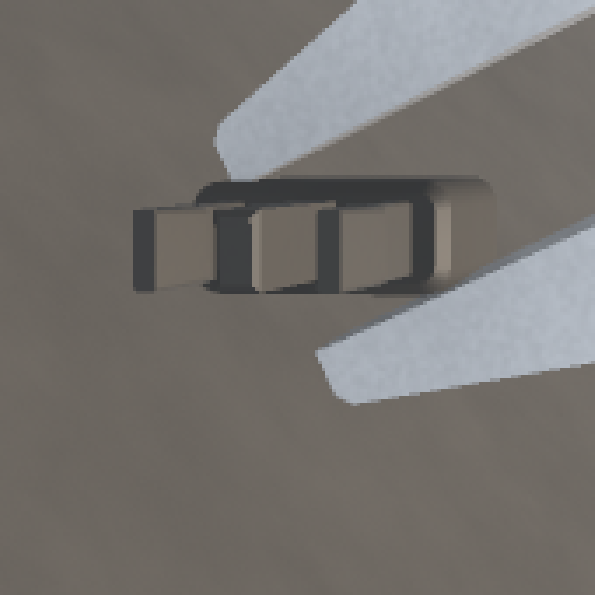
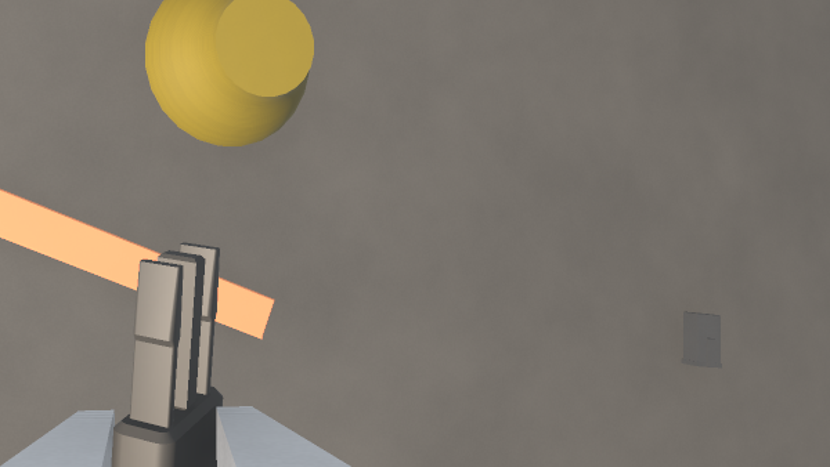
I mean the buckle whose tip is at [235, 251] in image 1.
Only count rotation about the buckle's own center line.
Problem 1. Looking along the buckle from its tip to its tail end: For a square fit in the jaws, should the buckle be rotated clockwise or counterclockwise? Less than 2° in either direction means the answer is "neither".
counterclockwise
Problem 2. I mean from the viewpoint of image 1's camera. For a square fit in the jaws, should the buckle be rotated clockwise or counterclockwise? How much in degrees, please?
counterclockwise, 25.0°
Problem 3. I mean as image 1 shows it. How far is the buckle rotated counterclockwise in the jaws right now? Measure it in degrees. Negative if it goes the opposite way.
-25.0
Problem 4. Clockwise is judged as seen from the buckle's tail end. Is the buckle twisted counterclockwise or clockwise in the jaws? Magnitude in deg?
counterclockwise, 25.0°
